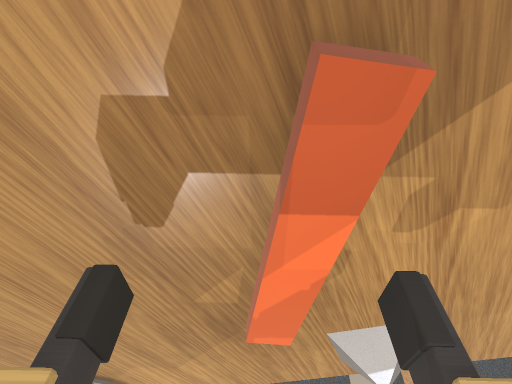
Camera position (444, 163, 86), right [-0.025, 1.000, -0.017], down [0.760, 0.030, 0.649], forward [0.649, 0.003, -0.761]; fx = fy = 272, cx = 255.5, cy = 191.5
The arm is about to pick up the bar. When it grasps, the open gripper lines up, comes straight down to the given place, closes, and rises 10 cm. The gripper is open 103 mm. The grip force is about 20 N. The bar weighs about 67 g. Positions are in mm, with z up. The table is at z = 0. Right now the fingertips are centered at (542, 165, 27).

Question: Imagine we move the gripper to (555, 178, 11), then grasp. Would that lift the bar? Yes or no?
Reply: Yes
